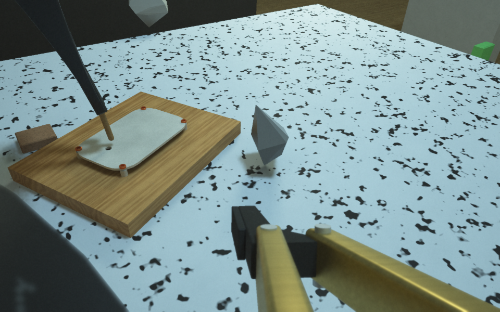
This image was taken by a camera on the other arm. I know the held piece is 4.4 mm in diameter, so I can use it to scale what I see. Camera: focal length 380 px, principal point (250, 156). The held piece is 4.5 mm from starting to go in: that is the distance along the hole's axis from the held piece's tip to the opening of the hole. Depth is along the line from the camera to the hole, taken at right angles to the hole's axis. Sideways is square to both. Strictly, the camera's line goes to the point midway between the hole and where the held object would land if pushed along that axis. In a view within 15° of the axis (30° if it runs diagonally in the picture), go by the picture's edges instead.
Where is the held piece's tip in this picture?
(112, 140)

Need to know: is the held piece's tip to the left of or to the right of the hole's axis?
Right

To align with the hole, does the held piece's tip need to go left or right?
Left

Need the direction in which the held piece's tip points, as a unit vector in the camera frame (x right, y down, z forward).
[0.09, 0.79, 0.60]

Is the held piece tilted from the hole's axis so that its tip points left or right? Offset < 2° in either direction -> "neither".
Right

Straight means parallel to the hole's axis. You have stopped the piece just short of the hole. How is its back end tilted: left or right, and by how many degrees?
Left, 7°

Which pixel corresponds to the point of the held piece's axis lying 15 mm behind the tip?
(105, 124)

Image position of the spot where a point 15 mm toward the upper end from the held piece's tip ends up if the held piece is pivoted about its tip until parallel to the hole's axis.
(108, 124)

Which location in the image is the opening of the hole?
(108, 148)

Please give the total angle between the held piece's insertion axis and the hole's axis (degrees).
7
